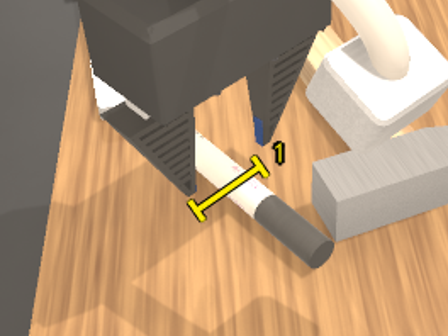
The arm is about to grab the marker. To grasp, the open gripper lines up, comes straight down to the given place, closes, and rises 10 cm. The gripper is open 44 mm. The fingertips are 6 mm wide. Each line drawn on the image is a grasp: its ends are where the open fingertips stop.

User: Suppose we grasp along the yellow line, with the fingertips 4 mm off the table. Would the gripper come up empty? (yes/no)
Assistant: no
